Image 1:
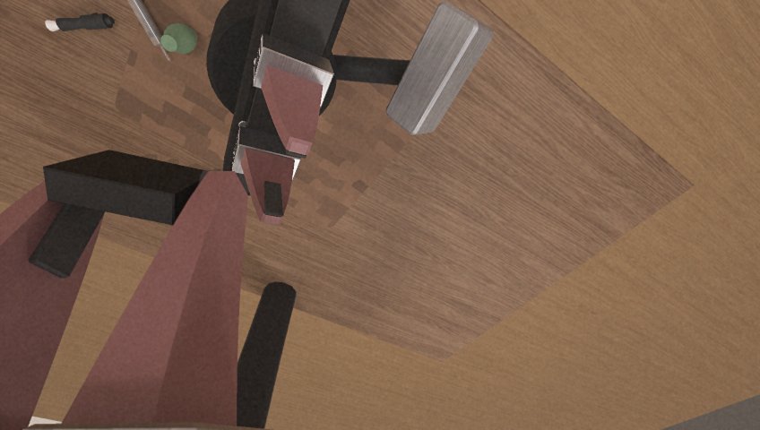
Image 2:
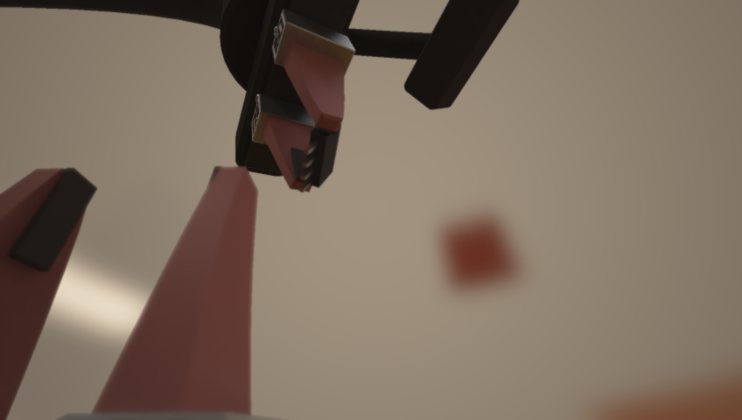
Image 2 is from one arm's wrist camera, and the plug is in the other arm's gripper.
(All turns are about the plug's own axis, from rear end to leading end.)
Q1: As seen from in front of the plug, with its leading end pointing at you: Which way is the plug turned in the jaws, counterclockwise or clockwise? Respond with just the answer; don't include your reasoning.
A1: counterclockwise

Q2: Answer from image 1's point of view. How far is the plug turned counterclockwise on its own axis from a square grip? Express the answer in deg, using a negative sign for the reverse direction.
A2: -14

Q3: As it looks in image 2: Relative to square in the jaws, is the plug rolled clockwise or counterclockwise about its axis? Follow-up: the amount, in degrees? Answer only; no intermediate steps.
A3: counterclockwise, 14°

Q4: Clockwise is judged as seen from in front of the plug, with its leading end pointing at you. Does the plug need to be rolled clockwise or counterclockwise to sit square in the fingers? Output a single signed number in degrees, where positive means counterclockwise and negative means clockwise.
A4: -14
